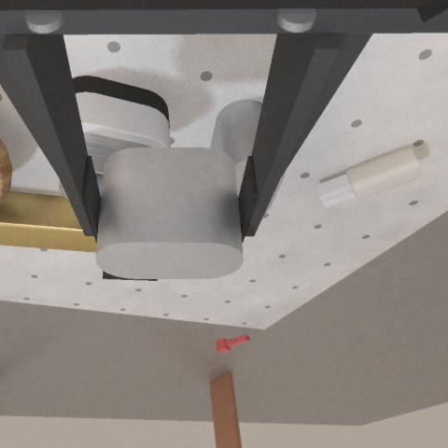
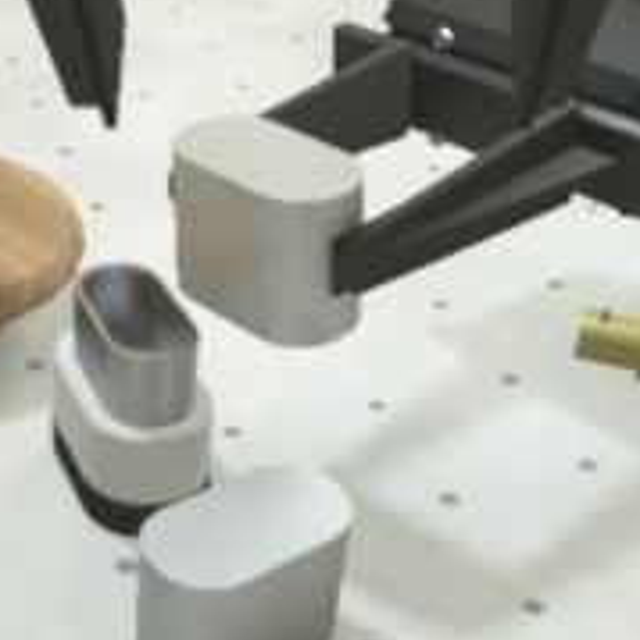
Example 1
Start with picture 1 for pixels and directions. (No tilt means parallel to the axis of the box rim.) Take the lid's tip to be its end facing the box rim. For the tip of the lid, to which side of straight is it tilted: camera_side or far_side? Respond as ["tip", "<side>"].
["tip", "camera_side"]

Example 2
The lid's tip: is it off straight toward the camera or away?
Toward, by 3°.

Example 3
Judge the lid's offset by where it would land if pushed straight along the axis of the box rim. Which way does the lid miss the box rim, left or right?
right

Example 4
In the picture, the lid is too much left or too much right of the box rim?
Too much right

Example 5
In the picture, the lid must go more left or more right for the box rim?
More left

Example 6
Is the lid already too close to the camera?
Yes

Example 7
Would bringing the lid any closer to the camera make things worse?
Yes

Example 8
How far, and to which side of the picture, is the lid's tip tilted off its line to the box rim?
3° to the right

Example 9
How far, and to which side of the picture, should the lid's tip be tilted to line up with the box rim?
3° to the left

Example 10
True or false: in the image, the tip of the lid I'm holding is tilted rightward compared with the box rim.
True

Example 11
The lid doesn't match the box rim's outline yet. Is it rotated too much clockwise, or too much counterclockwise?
It's rotated too much counterclockwise.

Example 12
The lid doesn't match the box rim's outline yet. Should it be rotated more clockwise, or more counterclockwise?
It should be rotated more clockwise.

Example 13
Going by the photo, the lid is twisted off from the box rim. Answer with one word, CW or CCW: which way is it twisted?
CCW
